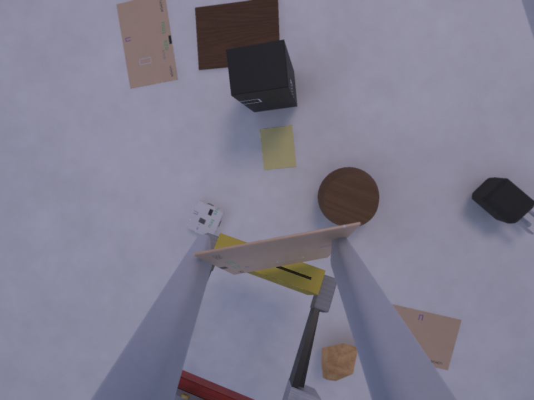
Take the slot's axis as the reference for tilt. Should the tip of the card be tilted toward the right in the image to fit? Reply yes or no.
no
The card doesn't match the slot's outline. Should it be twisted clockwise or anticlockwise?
clockwise
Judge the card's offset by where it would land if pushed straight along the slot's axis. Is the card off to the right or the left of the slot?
It's off to the right.
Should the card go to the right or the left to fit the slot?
It should go to the left.
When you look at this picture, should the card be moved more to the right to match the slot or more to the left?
left
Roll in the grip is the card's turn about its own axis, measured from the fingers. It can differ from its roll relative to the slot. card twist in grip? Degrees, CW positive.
-10°
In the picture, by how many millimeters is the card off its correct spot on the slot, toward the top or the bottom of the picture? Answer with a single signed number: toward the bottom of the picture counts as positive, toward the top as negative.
+2.4 mm
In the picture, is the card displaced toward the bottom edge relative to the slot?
Yes
